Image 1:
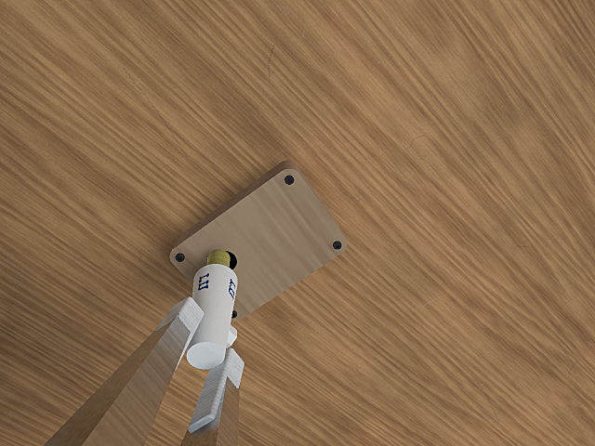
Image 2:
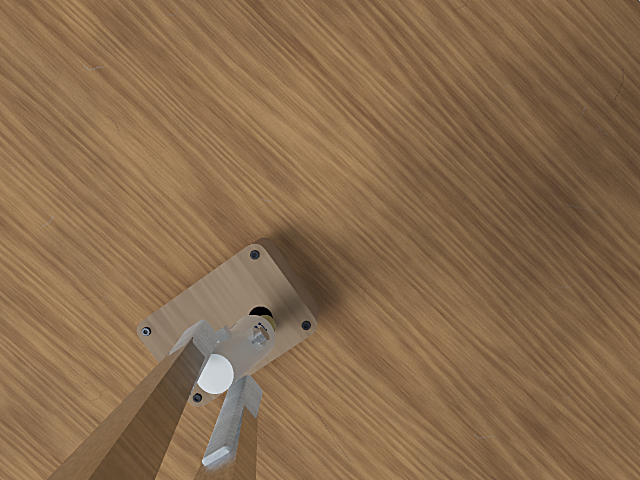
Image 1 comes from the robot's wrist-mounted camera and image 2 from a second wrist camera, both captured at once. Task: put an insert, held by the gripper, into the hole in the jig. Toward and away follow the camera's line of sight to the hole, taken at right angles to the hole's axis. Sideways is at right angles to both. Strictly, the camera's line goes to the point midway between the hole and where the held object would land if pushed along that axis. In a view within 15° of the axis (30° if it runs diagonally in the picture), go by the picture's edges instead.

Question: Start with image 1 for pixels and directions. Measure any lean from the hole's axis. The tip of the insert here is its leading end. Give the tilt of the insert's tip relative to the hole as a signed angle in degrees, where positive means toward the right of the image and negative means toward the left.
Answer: -5°
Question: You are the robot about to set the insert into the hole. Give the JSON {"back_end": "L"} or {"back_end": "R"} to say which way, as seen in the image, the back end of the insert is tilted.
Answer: {"back_end": "R"}
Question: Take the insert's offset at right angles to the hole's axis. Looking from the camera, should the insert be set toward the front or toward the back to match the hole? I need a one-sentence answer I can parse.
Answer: It should be set toward the back.
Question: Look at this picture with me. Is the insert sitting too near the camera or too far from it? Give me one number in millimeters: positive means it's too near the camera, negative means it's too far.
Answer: +2 mm
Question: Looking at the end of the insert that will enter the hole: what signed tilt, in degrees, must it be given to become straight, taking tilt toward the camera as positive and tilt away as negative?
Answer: -5°
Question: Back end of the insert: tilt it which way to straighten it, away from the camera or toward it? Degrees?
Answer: Toward the camera, 5°
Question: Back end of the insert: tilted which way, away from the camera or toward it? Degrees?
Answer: Away from the camera, 5°
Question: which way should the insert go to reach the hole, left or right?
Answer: right
